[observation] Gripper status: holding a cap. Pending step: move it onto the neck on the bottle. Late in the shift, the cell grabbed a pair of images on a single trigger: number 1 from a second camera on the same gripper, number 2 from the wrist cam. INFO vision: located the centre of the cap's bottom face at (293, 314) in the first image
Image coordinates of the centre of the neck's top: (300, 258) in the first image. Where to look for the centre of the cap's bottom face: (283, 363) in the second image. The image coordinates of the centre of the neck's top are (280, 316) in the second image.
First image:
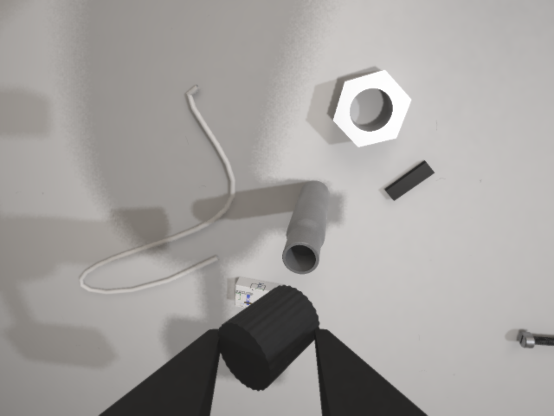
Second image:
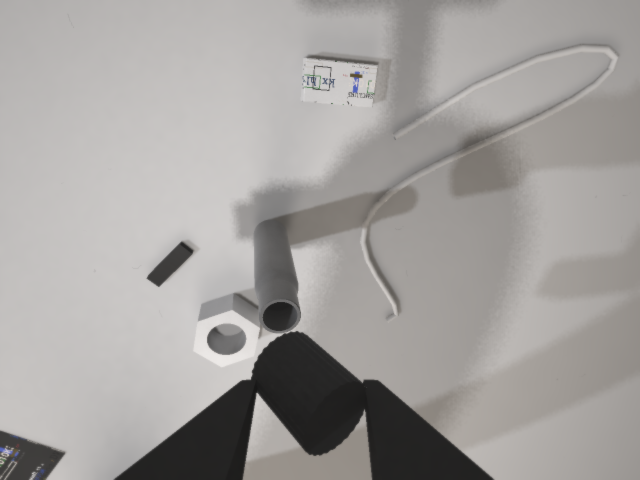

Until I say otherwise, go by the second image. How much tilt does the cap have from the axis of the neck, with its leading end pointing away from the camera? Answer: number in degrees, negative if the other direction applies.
-3

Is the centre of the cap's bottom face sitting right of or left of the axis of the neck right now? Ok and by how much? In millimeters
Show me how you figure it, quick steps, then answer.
Leading end at (283, 363), neck at (280, 316)
Gap along the axis ≈ 34.0 mm
Pushed straight on, it lands at (277, 307)
Its miss has a component of 2.0 px left
Scale that way ≈ 2.41 px/mm
Offset = 2.0 / 2.41 = 0.8 mm
Answer: left, 0.8 mm

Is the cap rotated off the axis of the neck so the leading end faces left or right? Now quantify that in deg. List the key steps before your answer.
Leading end at (283, 363)
20 mm back along its center line: (320, 401)
If it were straight, that would be at (288, 410)
The difference has a component of 32.9 px right
At about 3.42 px/mm, that's 32.9 / 3.42 = 9.6 mm
Its tail end leans asin(9.6 / 20) = 29° that way, so its leading end points left
Answer: left, 29°

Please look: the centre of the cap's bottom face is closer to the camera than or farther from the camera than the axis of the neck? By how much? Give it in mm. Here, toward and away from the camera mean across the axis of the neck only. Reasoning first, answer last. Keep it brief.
The second image: leading end at (283, 363), neck at (280, 316)
The first image: leading end at (293, 314), neck at (300, 258)
Let g be the gap along the axis, d the offset away from the second image's camera, and s the offset to the right in the second image
s ≈ -0.8 mm
In the second image it looks 15.5 mm out along the axis: 0.56 g + 0.83 d = 15.5
In the first image it looks 21.3 mm out along the axis: 0.52 g - 0.84 d + 0.18 s = 21.3
Solving: g = 34.2 mm, d = -4.4 mm
Answer: closer, 4.4 mm
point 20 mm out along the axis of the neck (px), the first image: (295, 282)
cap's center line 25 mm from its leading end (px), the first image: (248, 351)
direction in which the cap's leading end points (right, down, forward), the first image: [0.63, -0.27, 0.73]
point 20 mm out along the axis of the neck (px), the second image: (283, 347)
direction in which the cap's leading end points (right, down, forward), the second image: [-0.62, -0.34, 0.71]
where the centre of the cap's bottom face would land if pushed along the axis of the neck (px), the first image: (302, 267)

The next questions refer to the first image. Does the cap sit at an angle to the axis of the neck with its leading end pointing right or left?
right

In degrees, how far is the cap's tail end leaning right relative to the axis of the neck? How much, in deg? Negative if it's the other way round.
-29
